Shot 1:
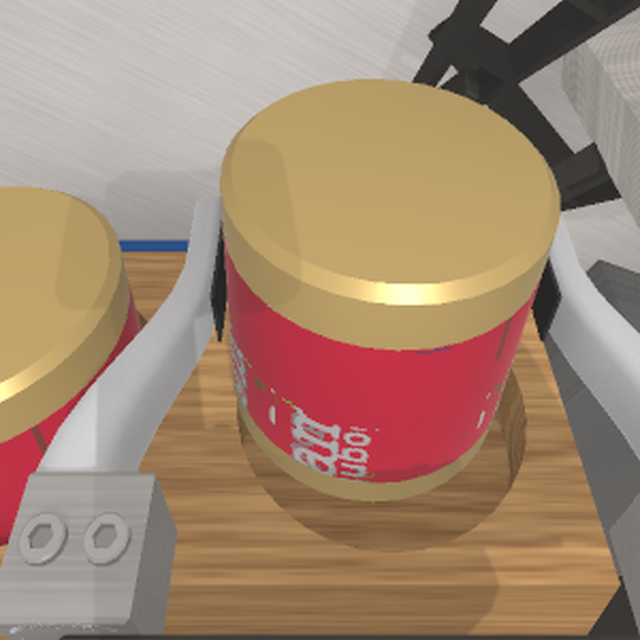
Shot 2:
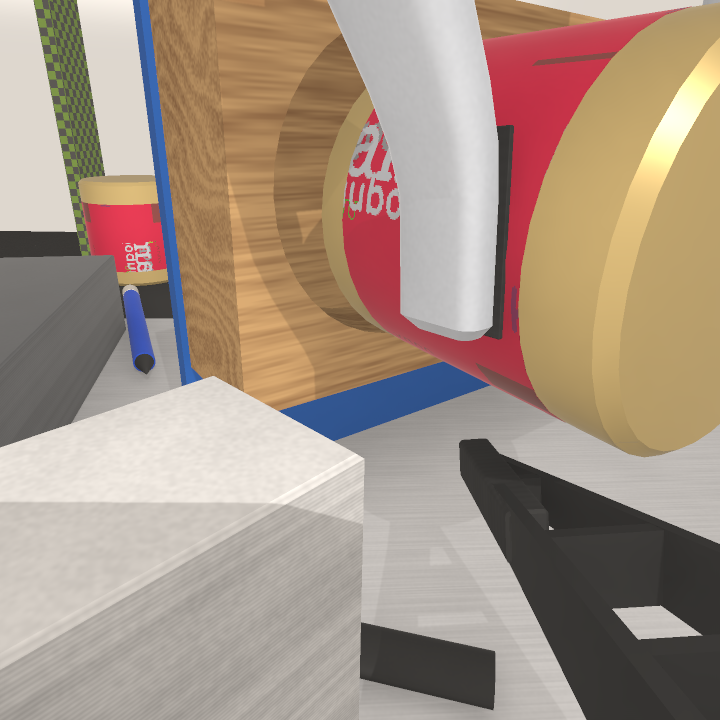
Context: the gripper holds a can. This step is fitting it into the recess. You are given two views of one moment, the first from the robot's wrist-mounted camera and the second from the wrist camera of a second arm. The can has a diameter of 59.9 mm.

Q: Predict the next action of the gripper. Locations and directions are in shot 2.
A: Shift the can 2 mm toward the top of the picture and 4 mm nearer to the camera. Then slide it straight in.
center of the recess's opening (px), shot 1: (379, 395)
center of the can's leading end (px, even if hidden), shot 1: (363, 372)
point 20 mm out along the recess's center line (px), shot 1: (384, 342)
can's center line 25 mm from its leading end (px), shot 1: (372, 302)
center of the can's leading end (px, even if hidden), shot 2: (435, 204)
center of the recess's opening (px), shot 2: (409, 188)
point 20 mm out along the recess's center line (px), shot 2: (476, 198)
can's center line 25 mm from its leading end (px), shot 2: (524, 220)
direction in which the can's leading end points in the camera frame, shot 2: [-0.55, -0.34, 0.76]
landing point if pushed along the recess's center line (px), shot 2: (421, 202)
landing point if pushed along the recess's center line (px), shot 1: (362, 383)
